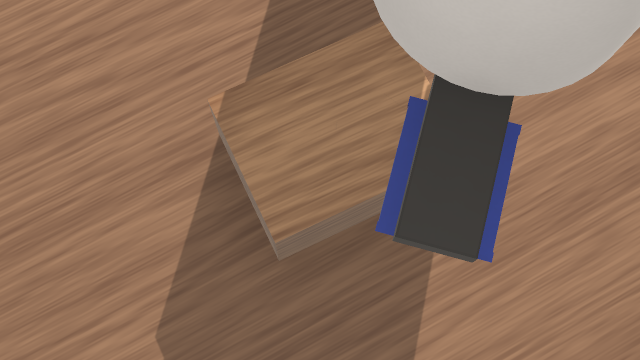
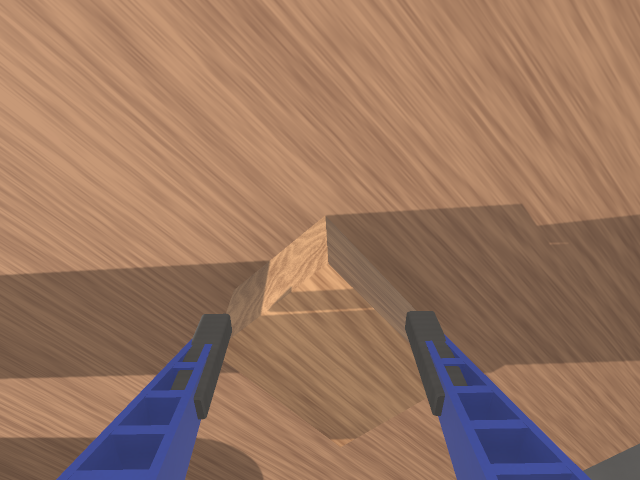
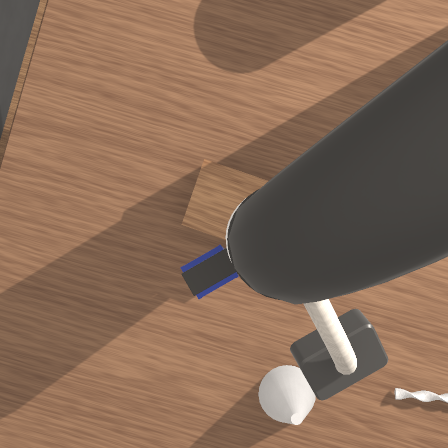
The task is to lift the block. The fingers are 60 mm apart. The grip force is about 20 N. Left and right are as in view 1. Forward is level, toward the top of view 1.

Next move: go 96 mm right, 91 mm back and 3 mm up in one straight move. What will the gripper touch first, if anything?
Nothing
